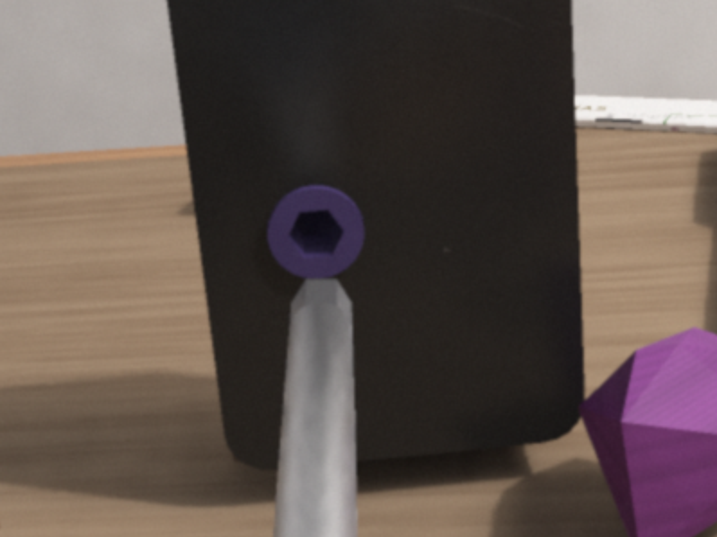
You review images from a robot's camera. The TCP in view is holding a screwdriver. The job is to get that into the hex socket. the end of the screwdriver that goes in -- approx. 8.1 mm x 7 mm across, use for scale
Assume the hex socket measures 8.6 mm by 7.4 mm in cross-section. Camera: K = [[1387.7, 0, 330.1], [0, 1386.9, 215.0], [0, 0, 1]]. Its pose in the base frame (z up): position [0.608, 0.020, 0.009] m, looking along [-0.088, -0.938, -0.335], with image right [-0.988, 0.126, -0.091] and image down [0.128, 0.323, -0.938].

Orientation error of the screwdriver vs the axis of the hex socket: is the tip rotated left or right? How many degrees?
Right, 2°
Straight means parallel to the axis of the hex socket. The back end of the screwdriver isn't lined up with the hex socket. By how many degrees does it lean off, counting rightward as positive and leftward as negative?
-2°
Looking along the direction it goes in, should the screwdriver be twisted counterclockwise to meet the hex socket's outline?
Yes.
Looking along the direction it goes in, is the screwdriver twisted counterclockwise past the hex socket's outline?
No.
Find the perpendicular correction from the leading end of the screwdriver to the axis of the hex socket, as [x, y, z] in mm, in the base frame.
[0.0, 0.0, 0.9]
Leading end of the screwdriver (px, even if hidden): [321, 301]
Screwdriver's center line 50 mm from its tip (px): [316, 490]
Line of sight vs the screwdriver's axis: 22°
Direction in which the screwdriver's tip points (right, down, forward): [0.00, -0.32, 0.95]
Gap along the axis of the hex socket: 24 mm
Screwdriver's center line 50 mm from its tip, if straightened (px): [336, 495]
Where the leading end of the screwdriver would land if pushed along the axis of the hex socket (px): [316, 239]
